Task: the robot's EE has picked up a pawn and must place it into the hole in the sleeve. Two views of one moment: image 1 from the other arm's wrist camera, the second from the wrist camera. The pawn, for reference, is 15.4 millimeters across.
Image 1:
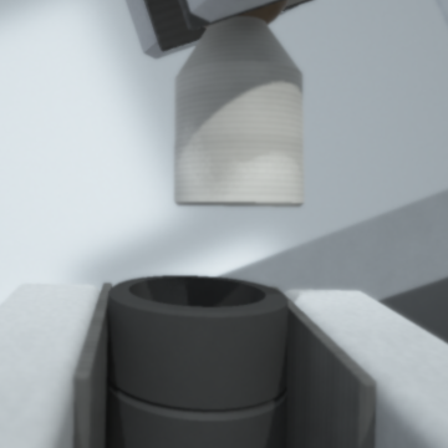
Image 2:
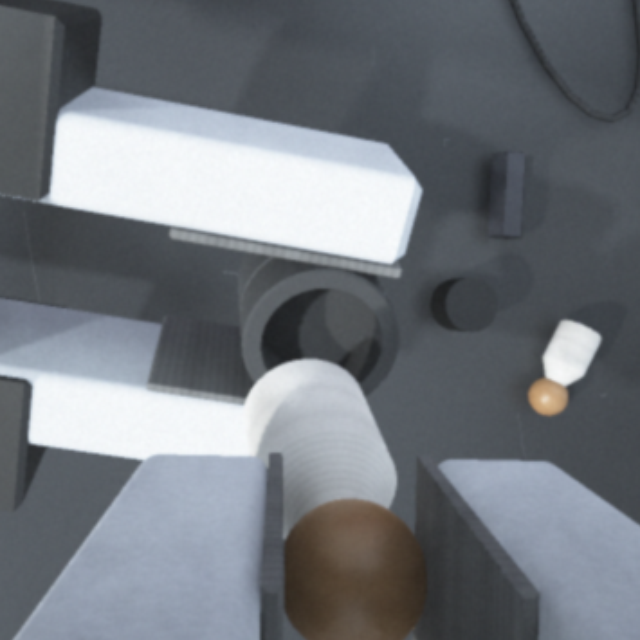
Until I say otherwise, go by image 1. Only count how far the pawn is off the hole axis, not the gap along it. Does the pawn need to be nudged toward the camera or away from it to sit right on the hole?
Away from it
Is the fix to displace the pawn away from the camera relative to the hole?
Yes
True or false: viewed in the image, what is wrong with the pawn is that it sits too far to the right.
True
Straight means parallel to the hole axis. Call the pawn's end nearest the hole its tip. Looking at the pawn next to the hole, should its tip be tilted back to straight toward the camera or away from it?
Its tip should be tilted back away from the camera.
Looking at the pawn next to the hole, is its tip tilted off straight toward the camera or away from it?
Its tip is tilted off toward the camera.
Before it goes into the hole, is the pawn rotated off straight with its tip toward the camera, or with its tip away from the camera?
It's rotated with its tip toward the camera.
